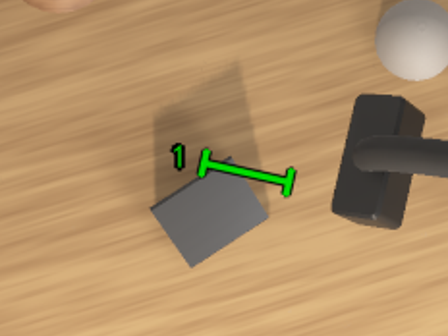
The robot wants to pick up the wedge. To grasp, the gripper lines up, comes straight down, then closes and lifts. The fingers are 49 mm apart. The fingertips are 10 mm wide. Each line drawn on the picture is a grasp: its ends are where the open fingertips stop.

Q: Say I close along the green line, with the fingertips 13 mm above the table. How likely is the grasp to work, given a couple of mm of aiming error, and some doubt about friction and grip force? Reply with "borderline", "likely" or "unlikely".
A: unlikely
